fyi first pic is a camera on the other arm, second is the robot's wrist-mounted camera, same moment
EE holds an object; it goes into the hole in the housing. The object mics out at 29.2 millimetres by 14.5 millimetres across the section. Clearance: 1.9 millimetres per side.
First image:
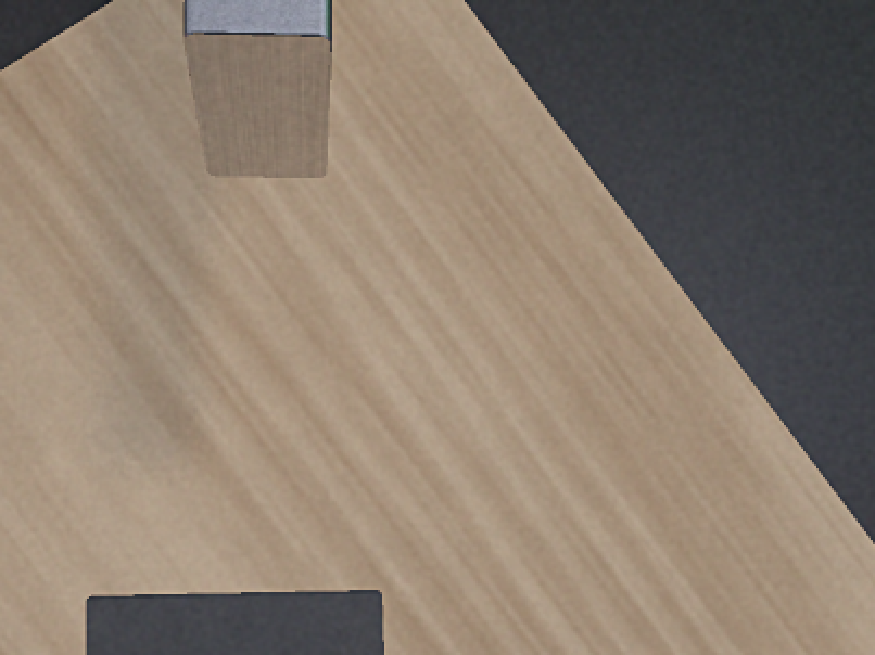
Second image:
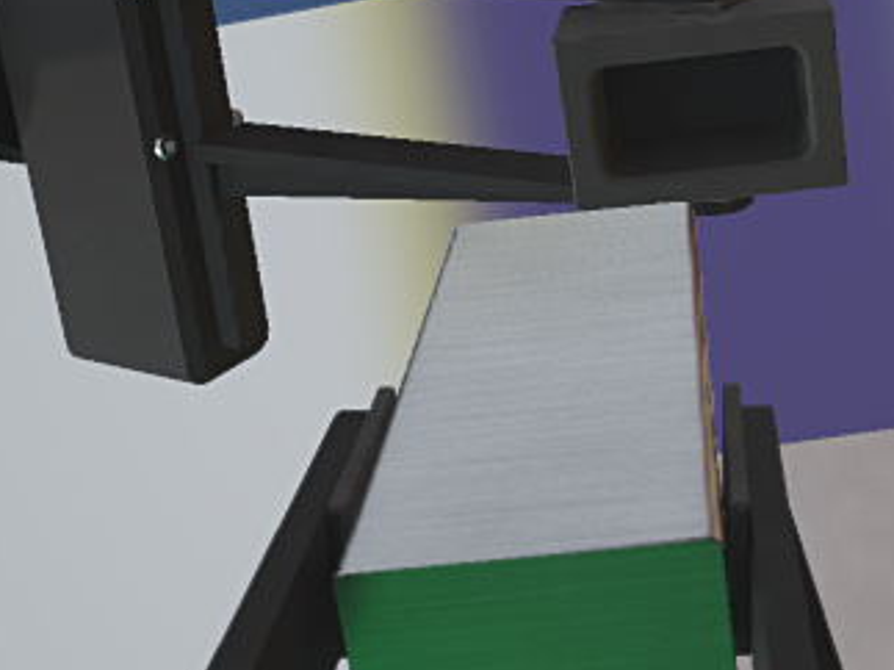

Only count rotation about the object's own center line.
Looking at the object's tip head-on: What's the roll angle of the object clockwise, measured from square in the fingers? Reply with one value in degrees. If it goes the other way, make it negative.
+5
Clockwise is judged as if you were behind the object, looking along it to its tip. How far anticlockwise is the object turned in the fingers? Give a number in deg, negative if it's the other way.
+5
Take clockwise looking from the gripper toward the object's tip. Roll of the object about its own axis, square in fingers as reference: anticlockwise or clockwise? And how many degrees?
5° anticlockwise
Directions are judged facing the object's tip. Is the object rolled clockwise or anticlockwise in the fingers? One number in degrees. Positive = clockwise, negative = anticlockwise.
+5
